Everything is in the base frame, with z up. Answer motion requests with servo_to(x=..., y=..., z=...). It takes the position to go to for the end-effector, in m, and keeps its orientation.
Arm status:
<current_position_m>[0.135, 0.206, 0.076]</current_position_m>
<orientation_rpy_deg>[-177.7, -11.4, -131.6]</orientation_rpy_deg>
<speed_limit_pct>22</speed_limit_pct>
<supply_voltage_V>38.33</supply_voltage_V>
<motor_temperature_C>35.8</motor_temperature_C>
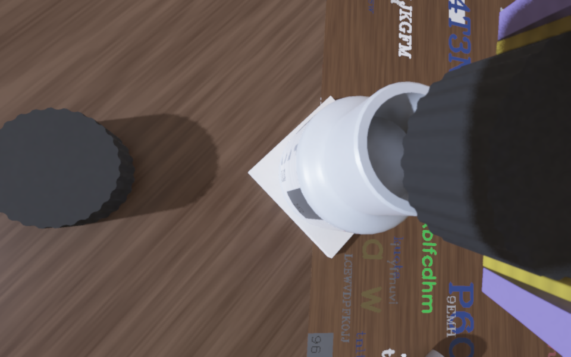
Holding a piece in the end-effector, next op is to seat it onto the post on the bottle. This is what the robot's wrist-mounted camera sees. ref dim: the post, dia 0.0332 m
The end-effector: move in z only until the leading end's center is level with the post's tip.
servo_to(x=0.135, y=0.206, z=0.065)

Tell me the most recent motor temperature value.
35.8 C
